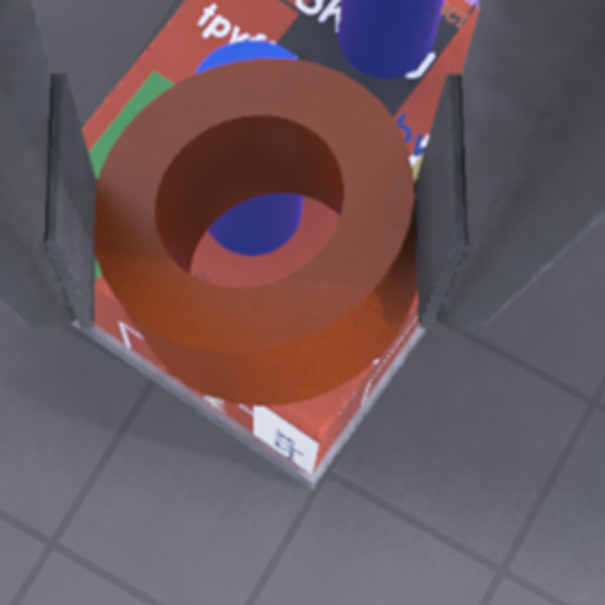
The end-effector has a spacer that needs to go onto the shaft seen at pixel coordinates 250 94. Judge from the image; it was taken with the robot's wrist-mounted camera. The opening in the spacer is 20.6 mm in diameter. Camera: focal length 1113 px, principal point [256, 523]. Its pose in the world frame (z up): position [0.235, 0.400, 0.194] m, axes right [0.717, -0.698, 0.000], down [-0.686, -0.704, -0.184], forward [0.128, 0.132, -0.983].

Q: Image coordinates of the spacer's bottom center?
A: [273, 270]
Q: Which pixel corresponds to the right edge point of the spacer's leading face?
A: [420, 258]
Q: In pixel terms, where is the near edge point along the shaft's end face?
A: [250, 150]
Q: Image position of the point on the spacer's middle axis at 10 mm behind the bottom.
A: [258, 227]
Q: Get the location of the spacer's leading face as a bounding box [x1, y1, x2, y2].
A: [132, 142, 420, 406]
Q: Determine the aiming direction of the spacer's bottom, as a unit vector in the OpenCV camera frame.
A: [0.19, 0.26, 0.95]
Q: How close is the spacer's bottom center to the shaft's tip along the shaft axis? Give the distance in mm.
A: 6.4 mm
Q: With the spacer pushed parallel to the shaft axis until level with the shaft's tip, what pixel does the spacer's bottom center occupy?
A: [272, 290]
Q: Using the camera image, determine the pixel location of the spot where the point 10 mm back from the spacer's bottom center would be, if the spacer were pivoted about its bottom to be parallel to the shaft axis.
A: [274, 233]
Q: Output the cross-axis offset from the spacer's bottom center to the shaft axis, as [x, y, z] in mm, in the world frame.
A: [16.9, 21.3, 0.0]
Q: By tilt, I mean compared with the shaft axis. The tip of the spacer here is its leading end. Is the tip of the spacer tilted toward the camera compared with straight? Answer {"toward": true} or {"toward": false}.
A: {"toward": true}
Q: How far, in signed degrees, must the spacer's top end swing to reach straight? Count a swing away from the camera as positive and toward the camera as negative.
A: -5°
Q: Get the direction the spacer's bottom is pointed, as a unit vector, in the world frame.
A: [0.08, -0.19, -0.98]
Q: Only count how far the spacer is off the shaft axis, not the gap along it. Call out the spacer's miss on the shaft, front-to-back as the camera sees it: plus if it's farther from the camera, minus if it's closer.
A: -27.0 mm
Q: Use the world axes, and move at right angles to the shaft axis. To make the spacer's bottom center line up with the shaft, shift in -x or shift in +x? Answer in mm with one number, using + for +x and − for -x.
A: 16.9
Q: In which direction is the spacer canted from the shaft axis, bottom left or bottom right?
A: Right
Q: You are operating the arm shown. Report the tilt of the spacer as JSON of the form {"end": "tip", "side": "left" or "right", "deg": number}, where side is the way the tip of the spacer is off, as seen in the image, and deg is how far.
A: {"end": "tip", "side": "right", "deg": 11}
